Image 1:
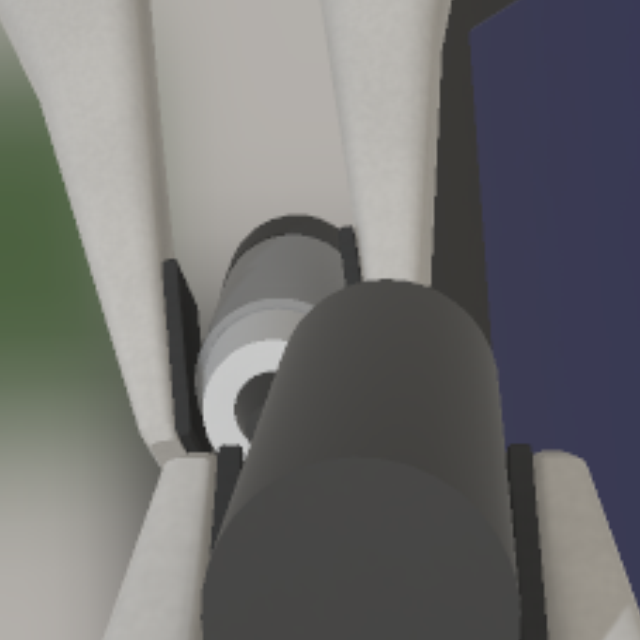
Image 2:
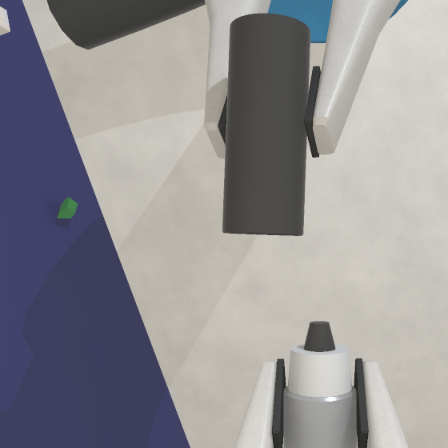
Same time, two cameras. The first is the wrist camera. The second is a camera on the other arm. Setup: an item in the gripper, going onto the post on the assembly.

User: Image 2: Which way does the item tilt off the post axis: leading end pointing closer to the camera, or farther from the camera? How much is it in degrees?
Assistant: farther, 1°

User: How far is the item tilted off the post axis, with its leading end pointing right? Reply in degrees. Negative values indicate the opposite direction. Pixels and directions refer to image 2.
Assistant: -2

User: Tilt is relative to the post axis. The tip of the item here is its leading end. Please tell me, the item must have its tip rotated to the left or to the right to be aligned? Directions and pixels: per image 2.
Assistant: To the right.

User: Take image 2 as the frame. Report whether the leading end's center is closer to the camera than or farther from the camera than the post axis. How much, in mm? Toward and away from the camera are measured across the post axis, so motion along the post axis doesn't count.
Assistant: closer, 6 mm

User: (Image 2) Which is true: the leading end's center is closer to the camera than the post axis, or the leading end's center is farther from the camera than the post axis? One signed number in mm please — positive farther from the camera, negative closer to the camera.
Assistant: -6
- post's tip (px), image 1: [269, 429]
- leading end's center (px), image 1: [388, 388]
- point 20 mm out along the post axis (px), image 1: [254, 513]
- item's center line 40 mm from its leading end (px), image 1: [361, 608]
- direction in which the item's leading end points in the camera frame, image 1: [0.04, -0.07, 1.00]
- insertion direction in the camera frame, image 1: [0.00, -0.08, 1.00]
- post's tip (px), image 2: [319, 322]
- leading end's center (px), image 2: [263, 234]
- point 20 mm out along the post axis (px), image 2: [318, 228]
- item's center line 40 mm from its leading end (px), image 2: [270, 35]
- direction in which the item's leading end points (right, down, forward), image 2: [-0.04, 1.00, -0.01]
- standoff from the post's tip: 19 mm
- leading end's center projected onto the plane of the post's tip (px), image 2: [263, 327]
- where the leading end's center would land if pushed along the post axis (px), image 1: [386, 324]
